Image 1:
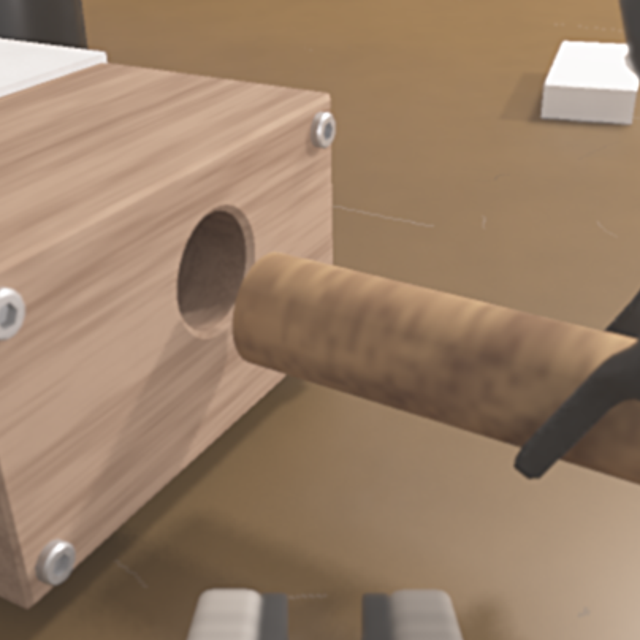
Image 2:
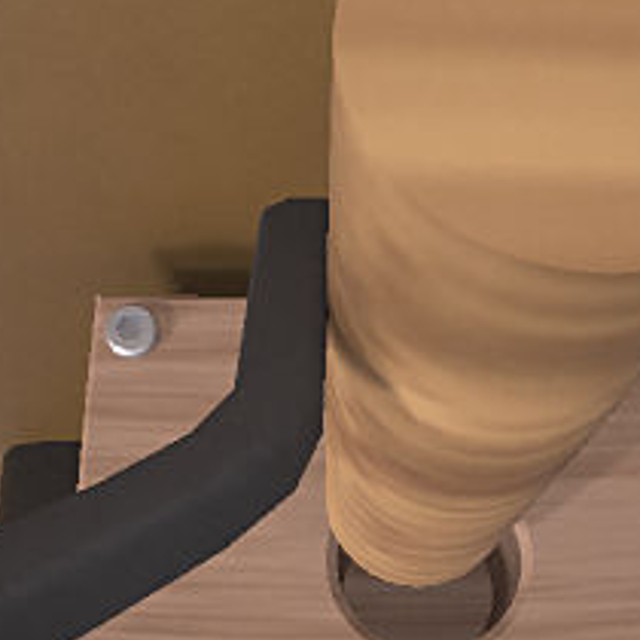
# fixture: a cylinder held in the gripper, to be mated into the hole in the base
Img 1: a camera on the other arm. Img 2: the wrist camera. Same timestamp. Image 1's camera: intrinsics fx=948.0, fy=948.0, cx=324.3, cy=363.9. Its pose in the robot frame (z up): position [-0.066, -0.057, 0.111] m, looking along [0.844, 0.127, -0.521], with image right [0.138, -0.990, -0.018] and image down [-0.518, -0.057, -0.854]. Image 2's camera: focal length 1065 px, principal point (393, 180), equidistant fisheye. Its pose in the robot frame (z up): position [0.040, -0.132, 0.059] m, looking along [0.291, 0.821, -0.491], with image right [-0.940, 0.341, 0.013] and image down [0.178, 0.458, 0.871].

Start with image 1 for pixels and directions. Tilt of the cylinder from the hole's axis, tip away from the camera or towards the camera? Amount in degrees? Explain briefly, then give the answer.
If it were straight, the cylinder would be seen about 61° from end-on
It's seen about 59° from end-on
Its tail end leans 61 - 59 = 2° towards the camera, so its tip points away from the camera
Final answer: Away, 2 degrees

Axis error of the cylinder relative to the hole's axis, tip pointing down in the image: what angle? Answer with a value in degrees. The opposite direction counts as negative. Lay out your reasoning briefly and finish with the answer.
Tip at (266, 308)
50 mm back along its center line: (543, 385)
If it were straight, that would be at (548, 380)
The difference has a component of 6.1 px down in the image
At about 6.71 px/mm, that's 6.1 / 6.71 = 0.9 mm
Its tail end leans asin(0.9 / 50) = 1° that way, so its tip points up in the image
Final answer: -1

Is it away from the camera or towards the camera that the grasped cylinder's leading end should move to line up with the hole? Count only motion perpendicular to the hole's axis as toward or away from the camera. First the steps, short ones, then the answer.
Tip at (266, 308), hole at (218, 272)
Gap along the axis ≈ 8.3 mm
Pushed straight in, it lands at (226, 298)
Its miss has a component of 13.6 px away from the camera
Scale that way ≈ 3.09 px/mm
Offset = 13.6 / 3.09 = 4.4 mm
Final answer: Towards
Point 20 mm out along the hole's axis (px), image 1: (319, 297)
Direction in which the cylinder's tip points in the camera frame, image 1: [-0.85, -0.26, 0.45]
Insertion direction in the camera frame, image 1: [-0.87, -0.24, 0.42]
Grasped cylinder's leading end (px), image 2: (417, 495)
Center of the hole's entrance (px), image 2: (430, 559)
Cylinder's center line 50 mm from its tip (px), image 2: (483, 323)
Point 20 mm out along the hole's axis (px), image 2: (441, 526)
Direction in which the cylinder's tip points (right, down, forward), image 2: [-0.06, 0.49, 0.87]
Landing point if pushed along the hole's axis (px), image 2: (414, 511)
